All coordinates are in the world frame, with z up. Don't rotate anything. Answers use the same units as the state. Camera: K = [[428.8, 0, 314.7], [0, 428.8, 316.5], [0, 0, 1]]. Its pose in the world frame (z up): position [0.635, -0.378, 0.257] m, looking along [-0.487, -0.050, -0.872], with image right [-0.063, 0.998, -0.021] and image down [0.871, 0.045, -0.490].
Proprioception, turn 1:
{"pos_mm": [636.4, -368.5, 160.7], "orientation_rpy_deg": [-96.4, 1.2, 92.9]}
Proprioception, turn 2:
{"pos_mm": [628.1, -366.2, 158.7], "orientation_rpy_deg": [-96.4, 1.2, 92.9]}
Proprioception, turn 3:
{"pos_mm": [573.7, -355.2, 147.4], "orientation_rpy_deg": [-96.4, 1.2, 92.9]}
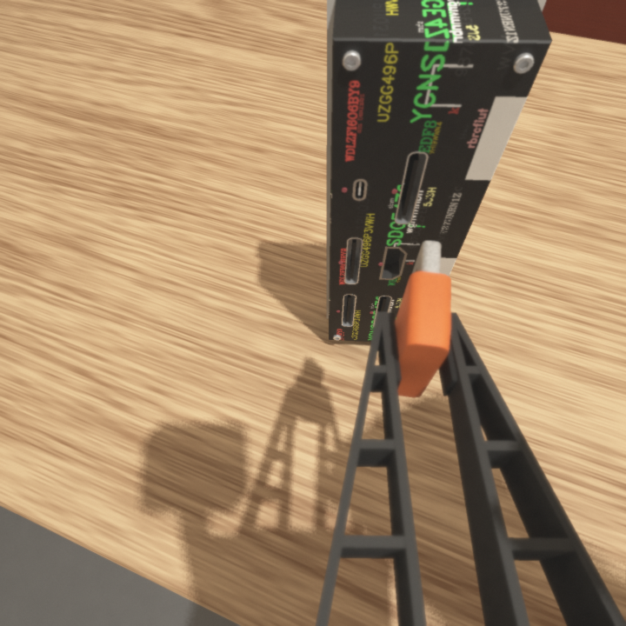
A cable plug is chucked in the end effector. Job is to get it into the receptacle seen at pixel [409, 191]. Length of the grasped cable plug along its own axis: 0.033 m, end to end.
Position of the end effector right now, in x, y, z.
[573.7, -355.2, 147.4]
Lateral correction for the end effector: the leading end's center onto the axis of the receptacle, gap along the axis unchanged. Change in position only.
[0.0, 0.4, -8.3]
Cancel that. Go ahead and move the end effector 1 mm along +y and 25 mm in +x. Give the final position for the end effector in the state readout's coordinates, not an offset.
[598.7, -354.2, 147.4]
